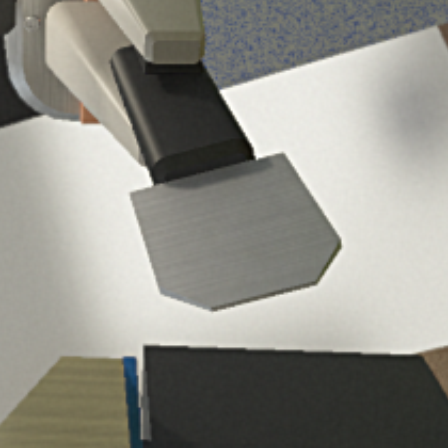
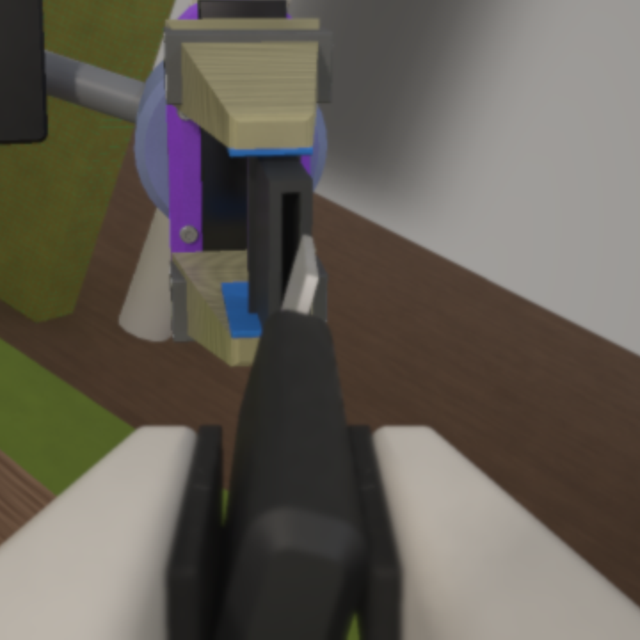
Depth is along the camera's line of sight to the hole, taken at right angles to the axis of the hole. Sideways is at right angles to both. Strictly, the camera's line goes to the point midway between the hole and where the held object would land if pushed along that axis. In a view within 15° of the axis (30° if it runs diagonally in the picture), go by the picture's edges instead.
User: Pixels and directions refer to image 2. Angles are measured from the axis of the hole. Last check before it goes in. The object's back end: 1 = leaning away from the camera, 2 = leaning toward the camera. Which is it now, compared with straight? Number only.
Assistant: 2

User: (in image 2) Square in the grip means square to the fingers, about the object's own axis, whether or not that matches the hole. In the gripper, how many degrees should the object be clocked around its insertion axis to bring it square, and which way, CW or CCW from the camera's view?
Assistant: 15° CCW

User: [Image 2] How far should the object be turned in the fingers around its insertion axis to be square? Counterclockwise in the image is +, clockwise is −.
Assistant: 15°

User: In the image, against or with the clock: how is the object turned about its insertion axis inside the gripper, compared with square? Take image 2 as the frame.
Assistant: with the clock

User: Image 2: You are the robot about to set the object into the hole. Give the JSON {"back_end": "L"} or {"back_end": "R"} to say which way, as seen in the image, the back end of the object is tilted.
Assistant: {"back_end": "L"}

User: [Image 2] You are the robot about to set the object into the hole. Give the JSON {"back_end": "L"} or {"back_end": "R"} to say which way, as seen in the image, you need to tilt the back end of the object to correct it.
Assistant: {"back_end": "R"}

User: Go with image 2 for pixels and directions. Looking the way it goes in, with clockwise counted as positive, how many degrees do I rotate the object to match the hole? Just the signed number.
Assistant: -15

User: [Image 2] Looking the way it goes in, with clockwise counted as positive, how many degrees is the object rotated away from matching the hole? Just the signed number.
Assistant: +15

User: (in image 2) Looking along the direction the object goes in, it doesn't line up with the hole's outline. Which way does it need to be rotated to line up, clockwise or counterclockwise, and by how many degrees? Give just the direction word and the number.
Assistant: counterclockwise 15

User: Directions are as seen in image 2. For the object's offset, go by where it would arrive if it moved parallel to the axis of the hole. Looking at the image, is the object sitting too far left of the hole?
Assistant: Yes
